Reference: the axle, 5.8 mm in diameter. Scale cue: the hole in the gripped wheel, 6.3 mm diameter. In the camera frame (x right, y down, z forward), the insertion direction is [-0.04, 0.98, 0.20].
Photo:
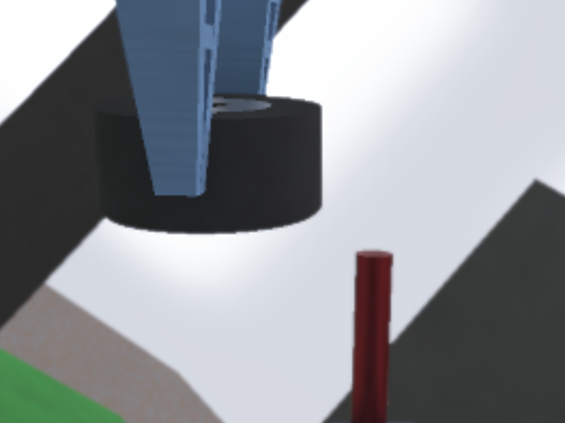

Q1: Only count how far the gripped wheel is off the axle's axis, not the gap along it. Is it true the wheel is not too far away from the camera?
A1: No

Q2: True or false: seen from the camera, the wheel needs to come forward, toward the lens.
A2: True

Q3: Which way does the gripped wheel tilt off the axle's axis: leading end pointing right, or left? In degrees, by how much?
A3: right, 1.5°

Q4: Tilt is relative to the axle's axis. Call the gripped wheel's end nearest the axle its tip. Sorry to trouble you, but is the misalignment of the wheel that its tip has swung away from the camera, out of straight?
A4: Yes

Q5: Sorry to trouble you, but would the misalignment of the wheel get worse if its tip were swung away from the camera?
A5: Yes
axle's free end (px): (374, 253)
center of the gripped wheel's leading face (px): (213, 208)
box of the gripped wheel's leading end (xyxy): [99, 187, 321, 235]
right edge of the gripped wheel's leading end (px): (322, 208)
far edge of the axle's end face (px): (372, 250)
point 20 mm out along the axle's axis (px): (378, 124)
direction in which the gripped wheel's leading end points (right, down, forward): [-0.02, 0.96, 0.28]
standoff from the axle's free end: 4.2 mm
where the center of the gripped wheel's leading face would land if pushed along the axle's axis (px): (213, 233)
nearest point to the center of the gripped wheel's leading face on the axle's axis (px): (375, 226)
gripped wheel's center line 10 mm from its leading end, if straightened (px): (212, 149)
